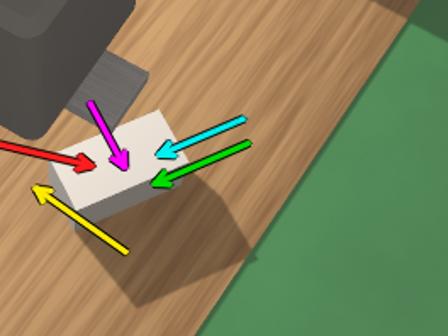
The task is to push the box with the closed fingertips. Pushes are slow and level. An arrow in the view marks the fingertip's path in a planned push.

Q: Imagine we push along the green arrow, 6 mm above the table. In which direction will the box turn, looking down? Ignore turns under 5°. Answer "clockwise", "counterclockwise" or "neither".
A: clockwise
